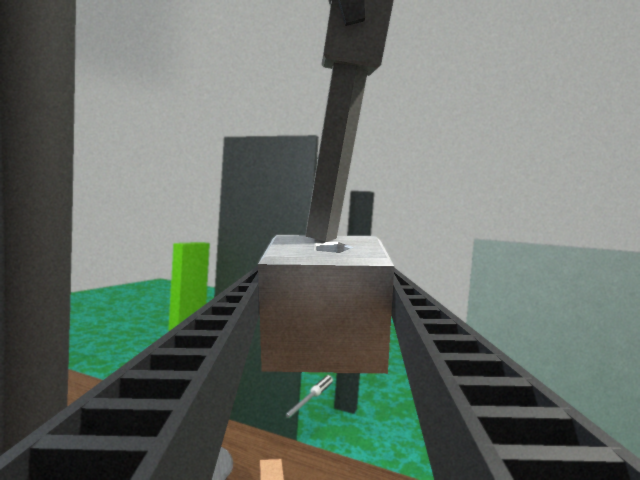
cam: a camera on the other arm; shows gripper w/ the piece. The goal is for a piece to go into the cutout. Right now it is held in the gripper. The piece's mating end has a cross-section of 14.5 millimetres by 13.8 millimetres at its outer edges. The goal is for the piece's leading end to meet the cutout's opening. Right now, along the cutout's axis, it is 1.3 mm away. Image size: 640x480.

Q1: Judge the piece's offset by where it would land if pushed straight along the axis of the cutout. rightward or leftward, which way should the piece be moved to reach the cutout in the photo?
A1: rightward
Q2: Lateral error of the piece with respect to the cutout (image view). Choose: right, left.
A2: Left
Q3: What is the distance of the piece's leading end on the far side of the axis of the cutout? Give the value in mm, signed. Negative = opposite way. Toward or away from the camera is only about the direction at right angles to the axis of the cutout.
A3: 13.0
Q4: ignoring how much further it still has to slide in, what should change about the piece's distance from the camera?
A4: make it closer
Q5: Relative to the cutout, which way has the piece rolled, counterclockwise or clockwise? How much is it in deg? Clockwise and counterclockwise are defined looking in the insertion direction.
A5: counterclockwise, 3 degrees
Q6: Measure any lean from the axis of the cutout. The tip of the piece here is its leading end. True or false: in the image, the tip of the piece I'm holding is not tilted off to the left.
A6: False
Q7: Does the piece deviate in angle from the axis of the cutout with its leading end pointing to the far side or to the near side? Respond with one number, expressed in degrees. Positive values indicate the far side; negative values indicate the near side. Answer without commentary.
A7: 1
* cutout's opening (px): (331, 247)
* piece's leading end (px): (319, 235)
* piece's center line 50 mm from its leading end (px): (340, 117)
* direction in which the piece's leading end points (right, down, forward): [-0.17, 0.95, 0.26]
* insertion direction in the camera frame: [-0.01, 0.97, 0.24]
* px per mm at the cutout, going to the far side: 0.7
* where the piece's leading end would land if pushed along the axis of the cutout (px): (319, 238)
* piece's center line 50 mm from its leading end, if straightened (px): (320, 116)
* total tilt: 9 degrees
